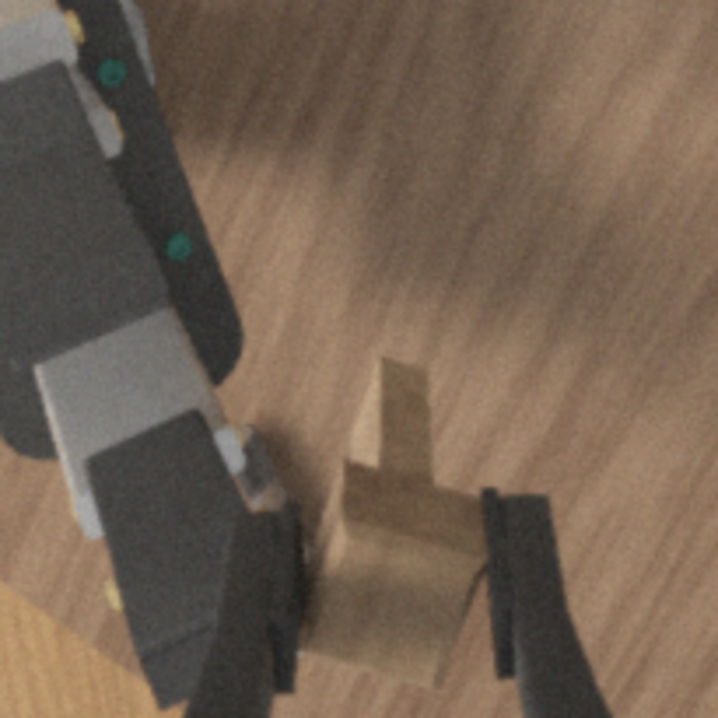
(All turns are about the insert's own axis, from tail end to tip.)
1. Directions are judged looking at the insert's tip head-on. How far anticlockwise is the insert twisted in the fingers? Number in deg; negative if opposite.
22

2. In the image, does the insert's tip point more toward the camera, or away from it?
away

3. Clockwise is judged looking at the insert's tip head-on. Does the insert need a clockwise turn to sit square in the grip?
yes

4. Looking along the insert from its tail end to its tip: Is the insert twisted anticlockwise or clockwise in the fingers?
clockwise

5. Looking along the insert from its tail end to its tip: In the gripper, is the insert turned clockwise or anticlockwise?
clockwise
